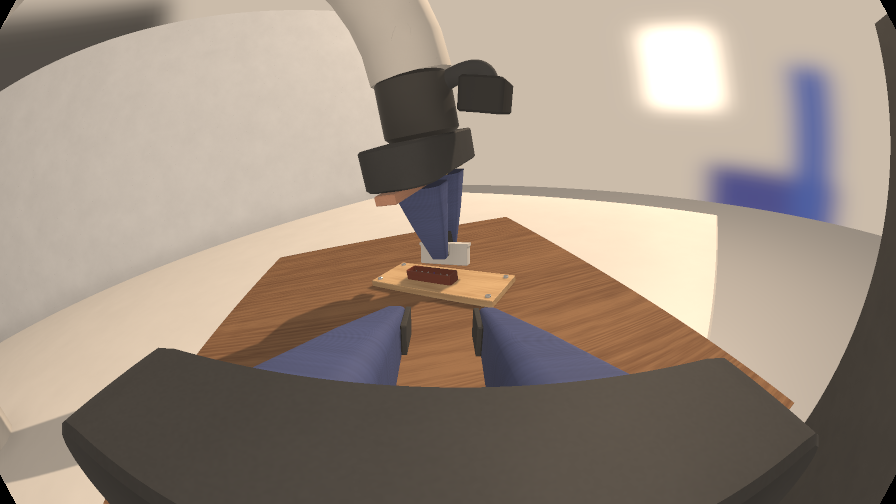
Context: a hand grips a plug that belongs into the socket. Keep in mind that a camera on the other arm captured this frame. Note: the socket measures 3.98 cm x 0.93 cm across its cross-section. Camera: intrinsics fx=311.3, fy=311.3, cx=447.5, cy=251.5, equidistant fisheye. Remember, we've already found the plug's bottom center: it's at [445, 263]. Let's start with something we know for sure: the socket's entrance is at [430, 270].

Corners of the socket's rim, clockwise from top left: [408, 270], [414, 265], [455, 270], [448, 275]
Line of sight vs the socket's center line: 68.2 degrees
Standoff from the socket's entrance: 3.2 mm
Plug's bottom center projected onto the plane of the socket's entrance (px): [445, 267]

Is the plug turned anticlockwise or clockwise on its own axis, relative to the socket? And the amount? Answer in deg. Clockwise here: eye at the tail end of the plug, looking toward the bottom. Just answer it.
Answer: Anticlockwise, 12.1 degrees

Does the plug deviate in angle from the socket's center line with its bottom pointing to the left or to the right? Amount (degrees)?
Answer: Left, 6.9 degrees

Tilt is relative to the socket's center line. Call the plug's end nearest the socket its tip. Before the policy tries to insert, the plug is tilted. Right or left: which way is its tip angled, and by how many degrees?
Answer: Left, 6.9 degrees

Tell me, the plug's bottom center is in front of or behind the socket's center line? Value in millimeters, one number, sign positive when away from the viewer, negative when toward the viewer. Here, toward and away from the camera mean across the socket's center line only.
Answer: 2.6

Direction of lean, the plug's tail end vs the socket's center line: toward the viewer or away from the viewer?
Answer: Away

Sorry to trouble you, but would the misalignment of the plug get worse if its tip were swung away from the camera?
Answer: No
